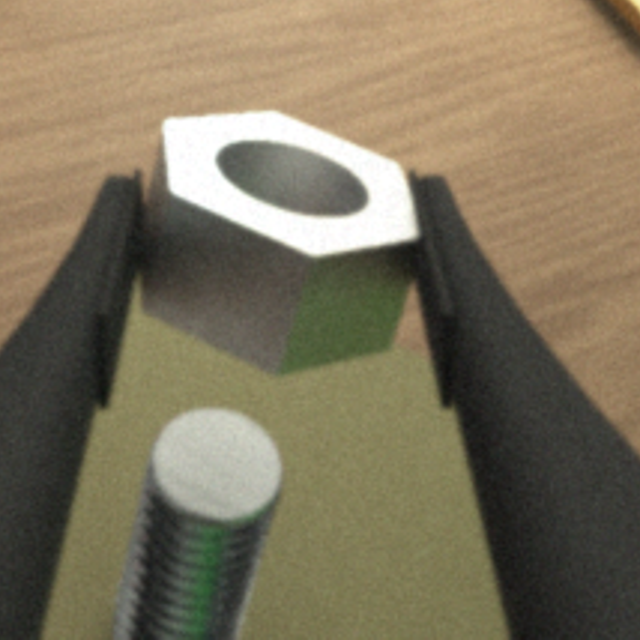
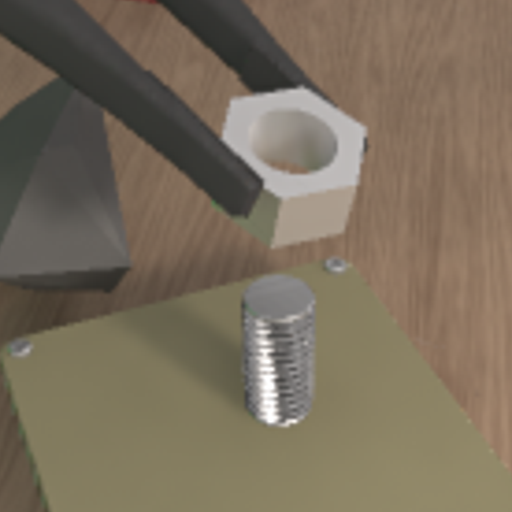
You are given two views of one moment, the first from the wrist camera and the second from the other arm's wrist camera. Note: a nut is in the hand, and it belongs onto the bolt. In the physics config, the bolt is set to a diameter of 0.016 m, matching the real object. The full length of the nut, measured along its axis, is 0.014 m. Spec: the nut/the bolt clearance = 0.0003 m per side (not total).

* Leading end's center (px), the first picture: (258, 292)
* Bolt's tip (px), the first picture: (217, 461)
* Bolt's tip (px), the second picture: (278, 296)
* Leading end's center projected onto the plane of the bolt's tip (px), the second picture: (281, 297)
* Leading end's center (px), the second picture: (282, 192)
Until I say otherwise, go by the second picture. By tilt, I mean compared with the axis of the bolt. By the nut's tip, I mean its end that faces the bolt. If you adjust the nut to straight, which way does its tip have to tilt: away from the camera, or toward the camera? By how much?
Toward the camera, 13 degrees
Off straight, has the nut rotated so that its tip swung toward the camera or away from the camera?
Away from the camera
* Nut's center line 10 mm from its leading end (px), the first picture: (283, 207)
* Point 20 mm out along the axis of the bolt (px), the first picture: (249, 339)
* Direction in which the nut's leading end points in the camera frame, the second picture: [-0.13, 0.54, 0.83]
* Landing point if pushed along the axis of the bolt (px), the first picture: (215, 456)
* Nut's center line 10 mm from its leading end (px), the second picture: (290, 155)
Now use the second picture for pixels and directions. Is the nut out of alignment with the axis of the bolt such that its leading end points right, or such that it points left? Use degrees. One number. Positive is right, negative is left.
-8
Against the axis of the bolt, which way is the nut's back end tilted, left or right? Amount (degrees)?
Right, 8°
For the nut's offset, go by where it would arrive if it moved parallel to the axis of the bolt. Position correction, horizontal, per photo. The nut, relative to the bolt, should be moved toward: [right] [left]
Left
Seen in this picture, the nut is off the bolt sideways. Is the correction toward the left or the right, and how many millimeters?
Toward the left, 0.7 mm
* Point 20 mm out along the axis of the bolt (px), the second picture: (278, 218)
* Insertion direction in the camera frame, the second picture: [0.01, 0.72, 0.69]
